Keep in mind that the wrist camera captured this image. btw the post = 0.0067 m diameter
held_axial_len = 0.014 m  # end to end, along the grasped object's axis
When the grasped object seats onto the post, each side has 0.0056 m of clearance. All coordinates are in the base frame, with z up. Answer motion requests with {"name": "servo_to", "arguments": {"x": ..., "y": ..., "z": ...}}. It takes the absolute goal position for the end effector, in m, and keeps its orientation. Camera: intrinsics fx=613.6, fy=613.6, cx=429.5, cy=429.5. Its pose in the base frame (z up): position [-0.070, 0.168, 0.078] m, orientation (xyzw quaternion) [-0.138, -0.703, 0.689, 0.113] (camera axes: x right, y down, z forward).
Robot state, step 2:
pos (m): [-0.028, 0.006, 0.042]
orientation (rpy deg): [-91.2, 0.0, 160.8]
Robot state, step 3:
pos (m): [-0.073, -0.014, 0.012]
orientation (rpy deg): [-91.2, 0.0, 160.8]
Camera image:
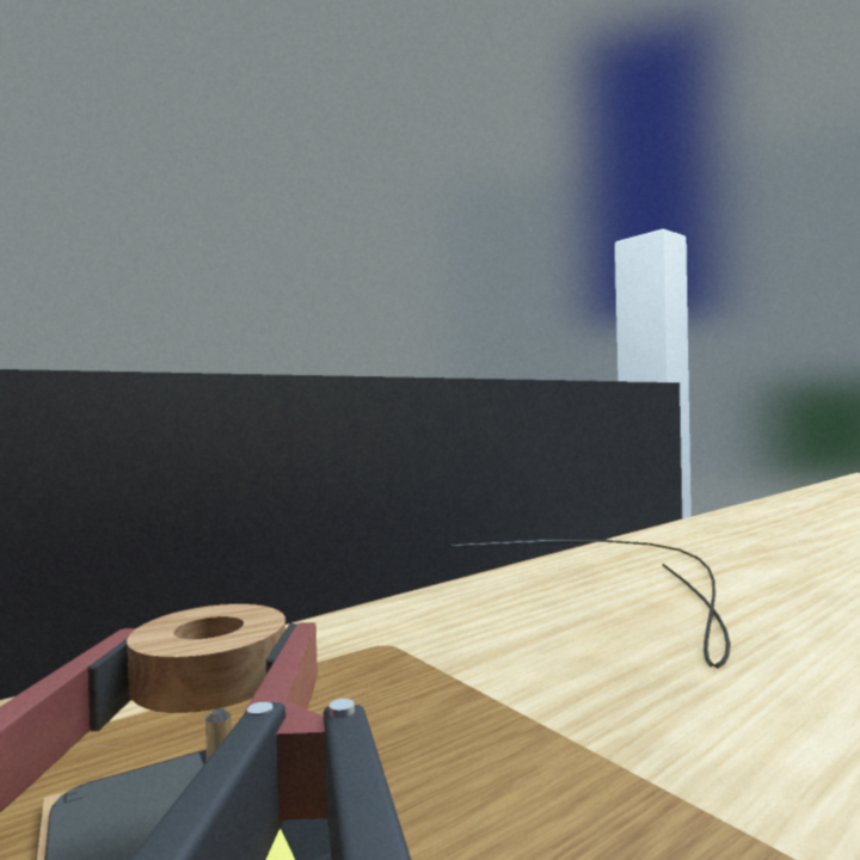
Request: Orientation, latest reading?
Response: [-91.2, 0.0, 160.8]
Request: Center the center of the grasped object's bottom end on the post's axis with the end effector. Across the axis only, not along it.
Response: {"name": "servo_to", "arguments": {"x": -0.074, "y": -0.018, "z": 0.012}}
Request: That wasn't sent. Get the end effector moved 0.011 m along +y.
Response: {"name": "servo_to", "arguments": {"x": -0.073, "y": -0.003, "z": 0.012}}
